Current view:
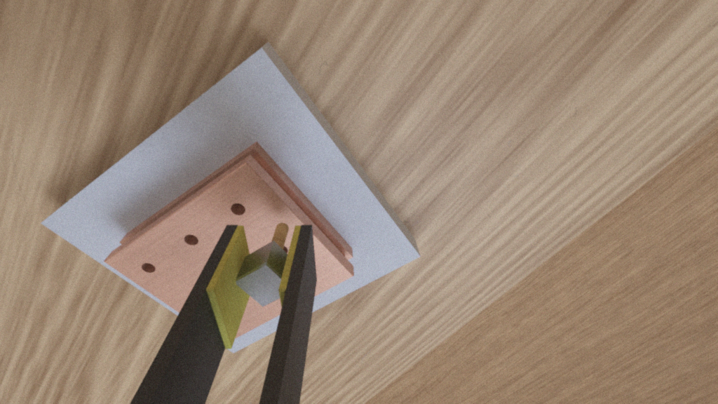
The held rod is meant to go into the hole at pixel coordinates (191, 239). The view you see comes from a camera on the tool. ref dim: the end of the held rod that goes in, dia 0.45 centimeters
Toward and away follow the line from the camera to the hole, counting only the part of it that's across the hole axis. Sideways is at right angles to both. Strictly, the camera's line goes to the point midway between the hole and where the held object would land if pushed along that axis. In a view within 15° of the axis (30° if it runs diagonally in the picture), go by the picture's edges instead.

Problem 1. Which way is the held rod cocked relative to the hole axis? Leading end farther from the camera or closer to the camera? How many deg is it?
1° closer
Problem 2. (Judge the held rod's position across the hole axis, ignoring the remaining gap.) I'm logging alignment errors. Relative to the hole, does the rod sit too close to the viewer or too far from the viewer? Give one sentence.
It sits too close to the viewer.
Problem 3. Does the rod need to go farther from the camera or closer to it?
Farther from the camera, by 24.3 mm.
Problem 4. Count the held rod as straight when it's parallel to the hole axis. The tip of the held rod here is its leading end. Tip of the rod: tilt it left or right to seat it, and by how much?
Left by 3°
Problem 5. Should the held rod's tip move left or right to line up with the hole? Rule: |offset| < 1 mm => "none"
left
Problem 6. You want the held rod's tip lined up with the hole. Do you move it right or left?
left
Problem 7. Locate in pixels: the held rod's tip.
(282, 227)
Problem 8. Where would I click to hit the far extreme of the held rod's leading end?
(280, 231)
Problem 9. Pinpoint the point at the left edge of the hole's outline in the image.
(184, 237)
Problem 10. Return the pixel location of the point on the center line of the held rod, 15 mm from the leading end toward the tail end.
(274, 254)
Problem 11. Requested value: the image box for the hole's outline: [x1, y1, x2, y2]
[184, 234, 198, 245]
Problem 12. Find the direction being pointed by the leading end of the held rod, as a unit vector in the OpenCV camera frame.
[0.00, -0.53, 0.85]
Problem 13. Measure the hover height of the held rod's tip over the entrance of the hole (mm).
6.0
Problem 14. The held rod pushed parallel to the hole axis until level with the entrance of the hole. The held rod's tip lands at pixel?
(284, 217)
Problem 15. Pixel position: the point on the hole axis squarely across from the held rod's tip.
(185, 250)
